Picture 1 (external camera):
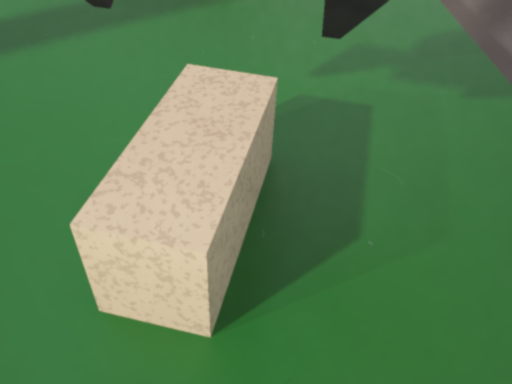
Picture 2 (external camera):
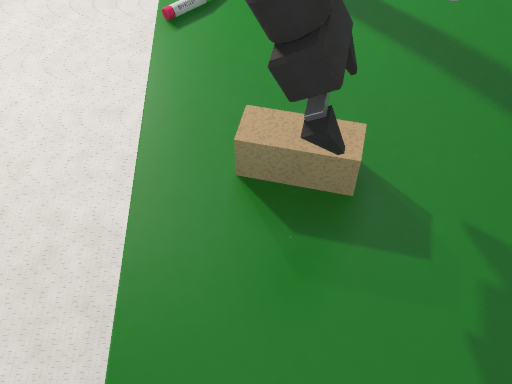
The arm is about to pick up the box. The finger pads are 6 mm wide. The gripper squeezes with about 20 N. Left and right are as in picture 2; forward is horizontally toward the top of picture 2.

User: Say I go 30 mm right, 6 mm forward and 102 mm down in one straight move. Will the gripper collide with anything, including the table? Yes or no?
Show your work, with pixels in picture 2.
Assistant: Path of the gripper's tip: (348, 109) to (363, 176)
Height above the table: 88 mm to -14 mm
After 74 mm, the body of the gripper hits the box at (317, 139).
Answer: Yes
